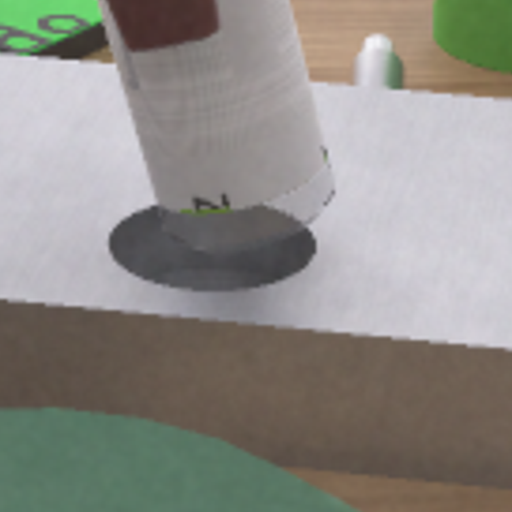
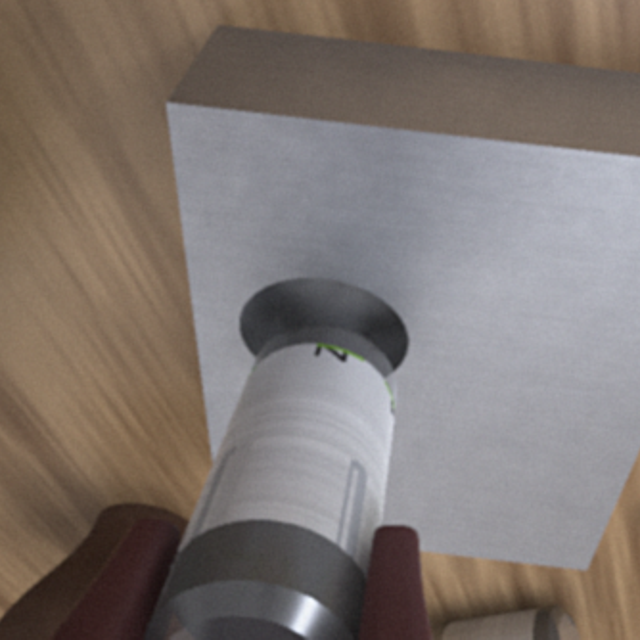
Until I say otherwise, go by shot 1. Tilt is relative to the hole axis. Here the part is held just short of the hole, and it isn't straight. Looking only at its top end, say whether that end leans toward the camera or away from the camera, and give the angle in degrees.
Away from the camera, 2.8°
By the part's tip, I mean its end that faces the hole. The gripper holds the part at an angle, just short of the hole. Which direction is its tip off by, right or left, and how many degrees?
Right, 14.8 degrees
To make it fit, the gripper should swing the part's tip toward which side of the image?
Left
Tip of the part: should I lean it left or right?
Left.
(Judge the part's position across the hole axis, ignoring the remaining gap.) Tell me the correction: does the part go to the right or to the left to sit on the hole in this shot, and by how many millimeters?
To the left, 5.3 millimeters
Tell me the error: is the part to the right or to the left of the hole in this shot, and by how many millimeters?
To the right, 5.3 millimeters
